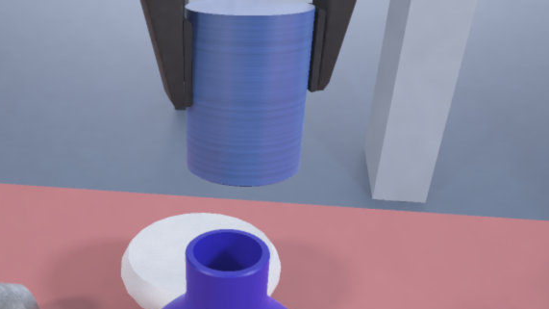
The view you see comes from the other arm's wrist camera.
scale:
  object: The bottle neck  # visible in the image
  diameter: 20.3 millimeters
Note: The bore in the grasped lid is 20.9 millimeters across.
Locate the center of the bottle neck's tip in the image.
(227, 250)
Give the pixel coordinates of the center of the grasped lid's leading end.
(242, 165)
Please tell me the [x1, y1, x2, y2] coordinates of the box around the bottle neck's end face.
[186, 228, 268, 275]
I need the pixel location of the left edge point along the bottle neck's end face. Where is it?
(186, 249)
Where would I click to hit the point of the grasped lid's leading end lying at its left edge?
(186, 163)
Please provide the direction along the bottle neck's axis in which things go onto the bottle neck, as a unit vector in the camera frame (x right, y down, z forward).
[0.02, 0.80, 0.60]
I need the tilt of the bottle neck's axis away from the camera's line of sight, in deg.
55.5 degrees
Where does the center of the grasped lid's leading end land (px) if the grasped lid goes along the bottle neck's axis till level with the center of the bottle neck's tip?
(238, 258)
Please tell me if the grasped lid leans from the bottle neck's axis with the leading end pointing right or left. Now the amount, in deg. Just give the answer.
Left, 0.2 degrees
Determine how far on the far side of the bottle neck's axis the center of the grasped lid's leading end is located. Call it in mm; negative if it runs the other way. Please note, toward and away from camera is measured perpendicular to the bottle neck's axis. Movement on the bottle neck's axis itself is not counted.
-2.8
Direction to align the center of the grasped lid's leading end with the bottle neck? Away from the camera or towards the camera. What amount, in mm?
Away, 2.8 mm
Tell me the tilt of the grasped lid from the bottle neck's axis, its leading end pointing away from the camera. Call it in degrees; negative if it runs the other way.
-5.4
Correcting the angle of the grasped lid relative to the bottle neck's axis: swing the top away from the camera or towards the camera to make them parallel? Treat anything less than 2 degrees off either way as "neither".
Towards
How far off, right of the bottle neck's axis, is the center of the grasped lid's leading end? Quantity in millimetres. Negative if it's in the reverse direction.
2.7
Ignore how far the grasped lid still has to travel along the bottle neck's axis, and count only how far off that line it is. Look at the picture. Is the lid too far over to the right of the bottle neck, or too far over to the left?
right
